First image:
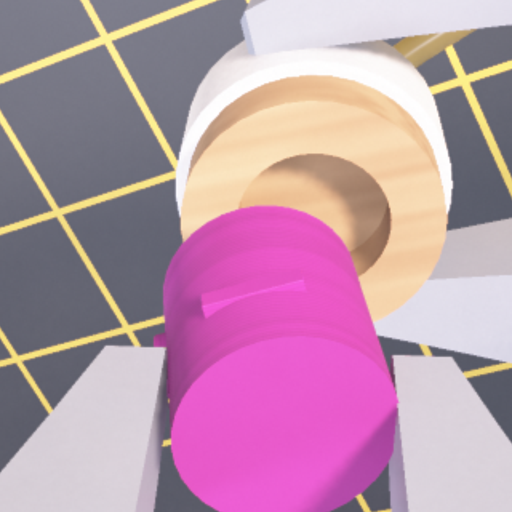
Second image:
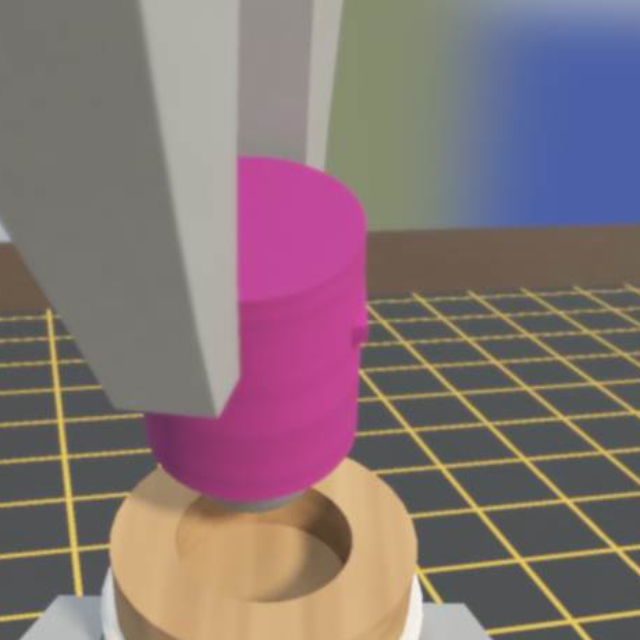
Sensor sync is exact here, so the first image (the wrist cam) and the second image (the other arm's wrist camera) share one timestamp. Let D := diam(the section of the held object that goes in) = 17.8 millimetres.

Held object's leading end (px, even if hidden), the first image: (254,257)
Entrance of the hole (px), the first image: (314,223)
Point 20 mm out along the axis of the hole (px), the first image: (314,314)
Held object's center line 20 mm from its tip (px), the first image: (273,355)
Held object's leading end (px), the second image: (253,465)
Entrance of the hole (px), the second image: (264,535)
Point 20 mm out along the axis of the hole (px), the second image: (268,384)
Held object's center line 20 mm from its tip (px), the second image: (247,329)
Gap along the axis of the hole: 3.2 mm
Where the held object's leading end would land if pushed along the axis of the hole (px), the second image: (253,487)
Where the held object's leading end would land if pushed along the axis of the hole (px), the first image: (255,244)

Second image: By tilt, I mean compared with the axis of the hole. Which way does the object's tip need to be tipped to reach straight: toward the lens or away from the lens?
Toward the lens, by 8°.

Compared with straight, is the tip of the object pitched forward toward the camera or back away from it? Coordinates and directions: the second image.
The tip is pitched back away from the camera.

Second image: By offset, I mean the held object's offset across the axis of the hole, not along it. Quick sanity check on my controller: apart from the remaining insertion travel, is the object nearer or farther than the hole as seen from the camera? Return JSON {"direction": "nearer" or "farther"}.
{"direction": "farther"}

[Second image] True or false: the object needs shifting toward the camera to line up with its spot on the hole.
True

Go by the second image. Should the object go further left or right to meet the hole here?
right

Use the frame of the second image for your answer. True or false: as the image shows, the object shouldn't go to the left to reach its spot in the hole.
True

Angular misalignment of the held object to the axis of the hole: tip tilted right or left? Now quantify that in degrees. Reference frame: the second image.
2 degrees right

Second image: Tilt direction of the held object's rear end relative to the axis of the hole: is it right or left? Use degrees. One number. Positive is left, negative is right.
2
